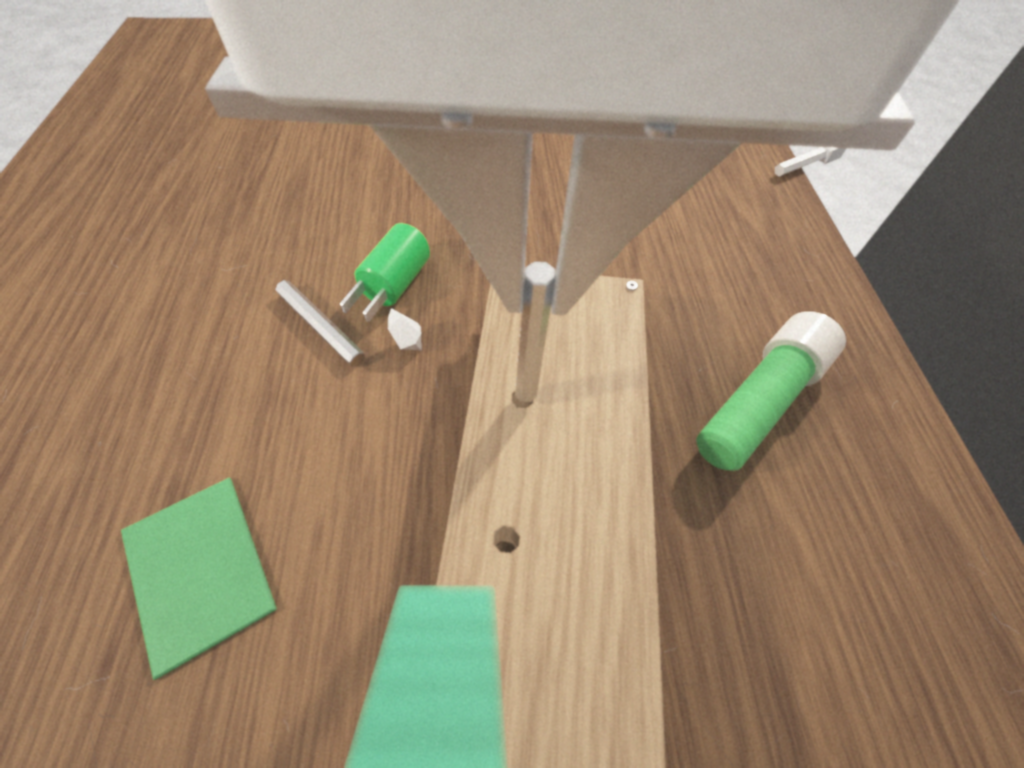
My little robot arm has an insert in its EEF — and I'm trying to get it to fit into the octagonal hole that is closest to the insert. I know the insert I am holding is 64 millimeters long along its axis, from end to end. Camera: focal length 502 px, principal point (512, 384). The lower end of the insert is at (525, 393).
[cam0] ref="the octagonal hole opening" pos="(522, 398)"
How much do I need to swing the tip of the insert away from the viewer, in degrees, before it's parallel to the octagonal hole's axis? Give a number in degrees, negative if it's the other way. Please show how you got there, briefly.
If it were straight, the insert would be seen about 32° from end-on
It's seen about 30° from end-on
Its top leans 32 - 30 = 2° toward the viewer, so its tip points away from the viewer
Answer: -2

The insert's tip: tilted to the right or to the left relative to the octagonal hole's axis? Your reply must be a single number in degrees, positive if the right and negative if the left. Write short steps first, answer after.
Tip at (525, 393)
50 mm back along its center line: (536, 305)
If it were straight, that would be at (533, 301)
The difference has a component of 2.7 px to the right
At about 3.49 px/mm, that's 2.7 / 3.49 = 0.8 mm
Its top leans asin(0.8 / 50) = 1° that way, so its tip points to the left
Answer: -1
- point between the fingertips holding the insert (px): (537, 307)
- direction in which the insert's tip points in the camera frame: [-0.04, 0.51, 0.86]
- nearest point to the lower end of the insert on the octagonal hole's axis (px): (523, 391)
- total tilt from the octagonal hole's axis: 2°
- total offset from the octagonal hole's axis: 1.1 mm
